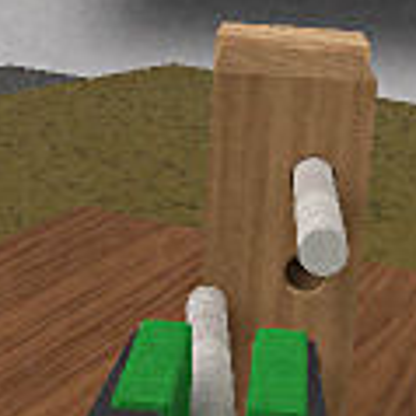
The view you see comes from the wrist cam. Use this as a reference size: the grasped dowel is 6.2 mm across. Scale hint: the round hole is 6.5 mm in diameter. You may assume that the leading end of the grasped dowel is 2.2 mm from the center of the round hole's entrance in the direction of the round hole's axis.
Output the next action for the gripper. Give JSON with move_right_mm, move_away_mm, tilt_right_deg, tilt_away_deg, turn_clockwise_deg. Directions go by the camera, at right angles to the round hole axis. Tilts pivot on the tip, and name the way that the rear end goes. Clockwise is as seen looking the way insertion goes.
{"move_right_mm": 15.7, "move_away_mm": -5.0, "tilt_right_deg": -4, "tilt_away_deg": 0, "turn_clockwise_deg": 0}

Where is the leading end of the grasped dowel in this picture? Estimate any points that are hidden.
(206, 303)

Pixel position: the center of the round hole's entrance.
(305, 274)

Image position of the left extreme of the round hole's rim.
(285, 273)

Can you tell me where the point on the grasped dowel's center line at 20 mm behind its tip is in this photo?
(208, 357)

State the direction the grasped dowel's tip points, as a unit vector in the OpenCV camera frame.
[-0.17, -0.32, 0.93]

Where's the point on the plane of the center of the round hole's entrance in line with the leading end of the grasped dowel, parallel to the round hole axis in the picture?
(207, 299)

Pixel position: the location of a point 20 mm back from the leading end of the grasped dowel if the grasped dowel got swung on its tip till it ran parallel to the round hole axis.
(198, 356)

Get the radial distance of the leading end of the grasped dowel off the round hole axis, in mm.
16.5
